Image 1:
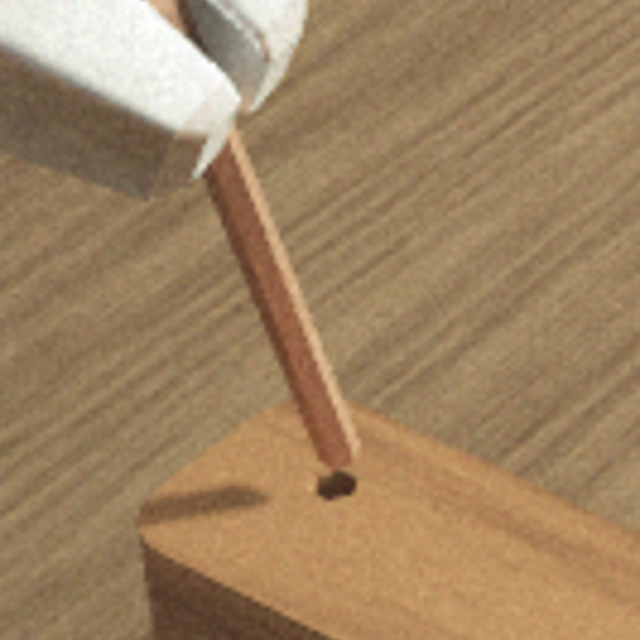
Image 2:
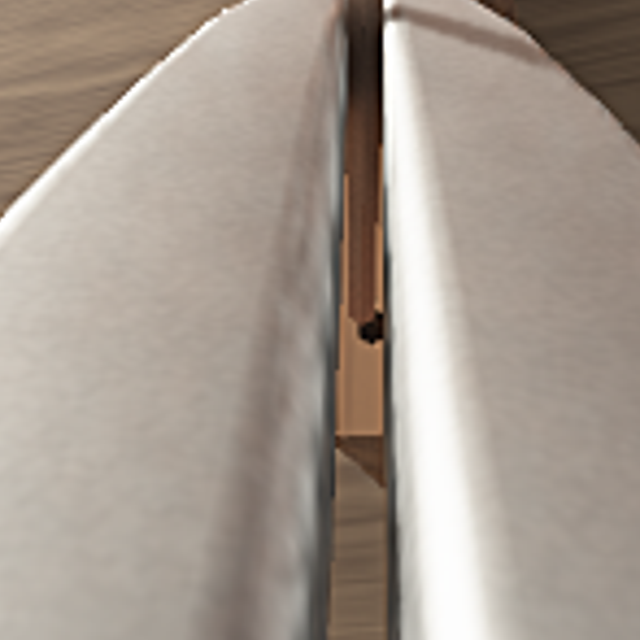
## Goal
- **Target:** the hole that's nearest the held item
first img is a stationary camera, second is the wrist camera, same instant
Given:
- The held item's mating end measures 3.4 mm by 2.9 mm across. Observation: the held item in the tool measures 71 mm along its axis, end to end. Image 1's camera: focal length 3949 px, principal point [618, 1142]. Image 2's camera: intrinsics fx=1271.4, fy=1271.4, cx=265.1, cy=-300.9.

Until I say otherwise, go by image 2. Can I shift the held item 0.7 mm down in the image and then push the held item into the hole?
No. Tilt the held item's rear end 20° left and 3° down in the image, pivoting on its tip. Then make that move, and push it straight in.
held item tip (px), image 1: [340, 453]
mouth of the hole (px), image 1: [333, 484]
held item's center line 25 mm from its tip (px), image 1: [258, 250]
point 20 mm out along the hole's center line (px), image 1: [314, 263]
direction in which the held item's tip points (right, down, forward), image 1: [0.17, 0.42, 0.89]
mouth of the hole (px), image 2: [373, 326]
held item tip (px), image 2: [361, 310]
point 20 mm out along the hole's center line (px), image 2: [307, 254]
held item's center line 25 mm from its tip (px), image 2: [363, 192]
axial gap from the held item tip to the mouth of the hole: 3.0 mm
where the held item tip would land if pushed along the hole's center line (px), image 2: [370, 320]
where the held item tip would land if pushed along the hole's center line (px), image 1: [342, 485]
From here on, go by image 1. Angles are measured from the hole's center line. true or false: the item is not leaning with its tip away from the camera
false
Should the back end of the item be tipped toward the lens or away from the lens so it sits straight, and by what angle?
Away from the lens, 17°
